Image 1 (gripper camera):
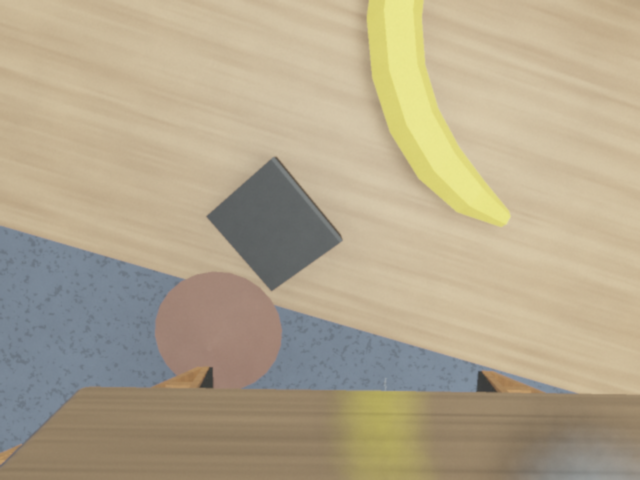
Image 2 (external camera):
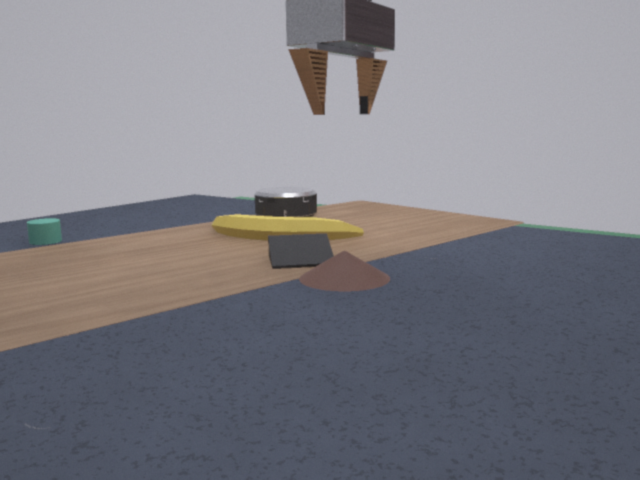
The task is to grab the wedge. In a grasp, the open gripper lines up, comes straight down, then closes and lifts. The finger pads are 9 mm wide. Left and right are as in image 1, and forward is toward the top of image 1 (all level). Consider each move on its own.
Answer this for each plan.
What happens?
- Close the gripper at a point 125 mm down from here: It slips out as the fingers close.
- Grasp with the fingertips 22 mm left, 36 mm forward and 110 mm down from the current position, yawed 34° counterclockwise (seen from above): The fingers miss it, and close on air.
